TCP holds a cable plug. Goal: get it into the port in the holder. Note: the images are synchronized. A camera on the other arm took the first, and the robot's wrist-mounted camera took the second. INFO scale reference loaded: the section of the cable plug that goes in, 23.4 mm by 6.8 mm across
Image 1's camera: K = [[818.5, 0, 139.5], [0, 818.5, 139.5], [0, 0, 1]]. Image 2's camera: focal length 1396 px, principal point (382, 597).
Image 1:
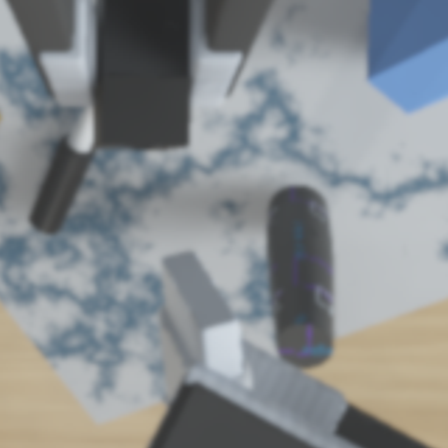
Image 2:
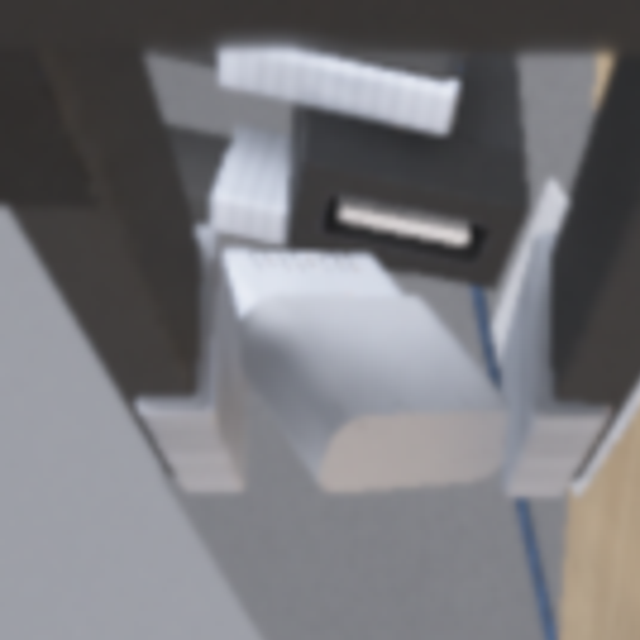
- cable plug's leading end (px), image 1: (196, 286)
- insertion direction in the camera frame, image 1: [0.02, -1.00, 0.04]
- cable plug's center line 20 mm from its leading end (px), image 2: (362, 371)
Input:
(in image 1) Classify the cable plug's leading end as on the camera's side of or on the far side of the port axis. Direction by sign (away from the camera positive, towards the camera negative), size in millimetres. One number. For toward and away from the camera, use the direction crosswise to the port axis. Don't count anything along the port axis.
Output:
-16.3
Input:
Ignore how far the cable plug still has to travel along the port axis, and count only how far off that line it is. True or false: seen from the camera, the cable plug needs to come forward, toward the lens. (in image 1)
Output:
False
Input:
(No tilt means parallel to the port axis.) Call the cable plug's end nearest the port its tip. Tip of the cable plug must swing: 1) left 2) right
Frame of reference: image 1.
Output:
2
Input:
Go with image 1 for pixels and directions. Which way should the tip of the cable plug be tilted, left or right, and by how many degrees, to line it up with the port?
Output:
Right, 6 degrees
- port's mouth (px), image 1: (136, 148)
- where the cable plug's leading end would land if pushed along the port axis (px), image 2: (296, 151)
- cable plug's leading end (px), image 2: (288, 275)
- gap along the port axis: 24.6 mm
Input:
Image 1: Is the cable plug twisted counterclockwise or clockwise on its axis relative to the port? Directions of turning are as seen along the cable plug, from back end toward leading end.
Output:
clockwise
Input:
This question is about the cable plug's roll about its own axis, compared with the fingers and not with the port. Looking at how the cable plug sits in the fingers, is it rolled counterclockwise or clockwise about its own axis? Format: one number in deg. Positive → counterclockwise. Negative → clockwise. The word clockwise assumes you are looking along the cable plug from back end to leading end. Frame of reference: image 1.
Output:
-21
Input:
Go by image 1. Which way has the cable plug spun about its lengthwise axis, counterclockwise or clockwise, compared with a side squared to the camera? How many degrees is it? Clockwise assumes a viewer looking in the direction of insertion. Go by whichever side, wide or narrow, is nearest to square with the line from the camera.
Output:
17° clockwise
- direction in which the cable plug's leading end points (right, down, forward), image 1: [-0.10, -0.90, -0.43]
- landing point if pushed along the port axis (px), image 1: (198, 147)
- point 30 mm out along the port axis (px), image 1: (133, 301)
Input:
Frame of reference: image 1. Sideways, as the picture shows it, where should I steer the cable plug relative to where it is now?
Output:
Further left
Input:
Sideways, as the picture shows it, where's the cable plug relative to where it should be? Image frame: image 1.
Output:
Too far right
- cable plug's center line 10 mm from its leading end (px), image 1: (200, 331)
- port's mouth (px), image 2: (405, 230)
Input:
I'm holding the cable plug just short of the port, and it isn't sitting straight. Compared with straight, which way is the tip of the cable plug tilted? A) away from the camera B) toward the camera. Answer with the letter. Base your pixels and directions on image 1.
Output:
B
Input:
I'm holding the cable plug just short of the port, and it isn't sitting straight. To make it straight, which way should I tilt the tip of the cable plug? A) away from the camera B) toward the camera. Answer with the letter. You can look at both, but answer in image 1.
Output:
A
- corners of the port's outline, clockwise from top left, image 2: (330, 193), (490, 227), (476, 264), (319, 232)
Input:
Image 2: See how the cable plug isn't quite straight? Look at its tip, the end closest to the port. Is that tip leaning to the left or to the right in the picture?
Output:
Left
